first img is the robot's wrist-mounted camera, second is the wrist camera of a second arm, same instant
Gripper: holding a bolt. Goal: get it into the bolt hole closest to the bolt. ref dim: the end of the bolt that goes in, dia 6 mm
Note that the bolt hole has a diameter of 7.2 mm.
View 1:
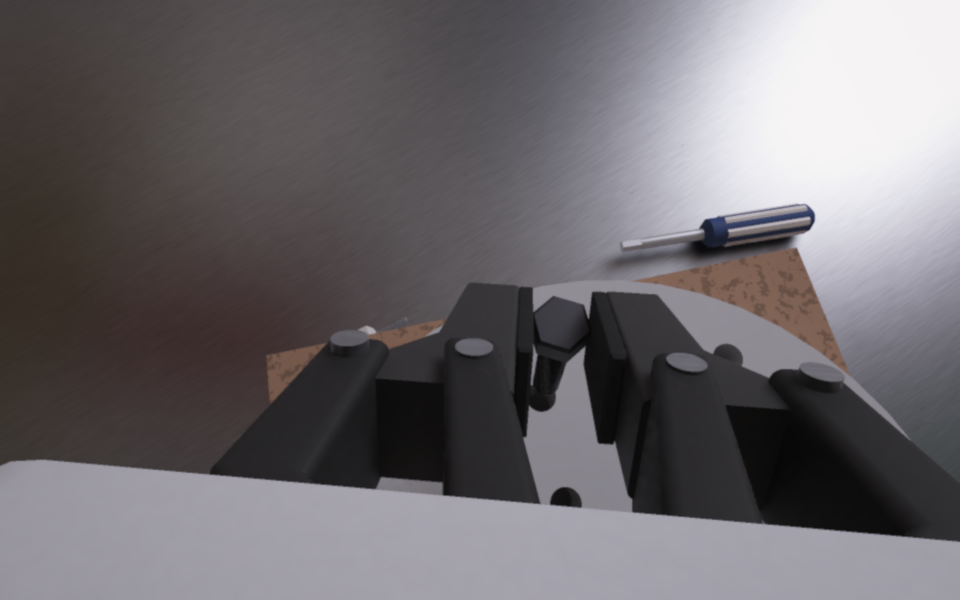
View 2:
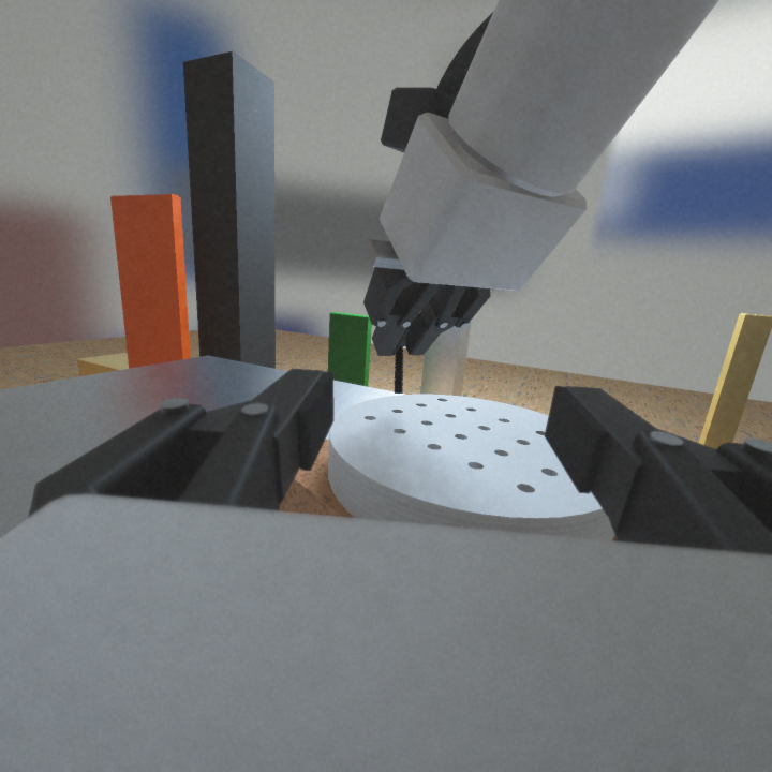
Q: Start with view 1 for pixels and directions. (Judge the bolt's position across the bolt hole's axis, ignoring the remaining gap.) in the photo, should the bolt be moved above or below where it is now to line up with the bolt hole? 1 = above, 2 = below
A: 2

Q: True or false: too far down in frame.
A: False

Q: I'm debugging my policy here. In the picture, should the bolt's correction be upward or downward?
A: Downward

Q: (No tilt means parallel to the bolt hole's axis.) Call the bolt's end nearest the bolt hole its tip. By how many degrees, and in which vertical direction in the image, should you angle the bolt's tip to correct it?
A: 7° up
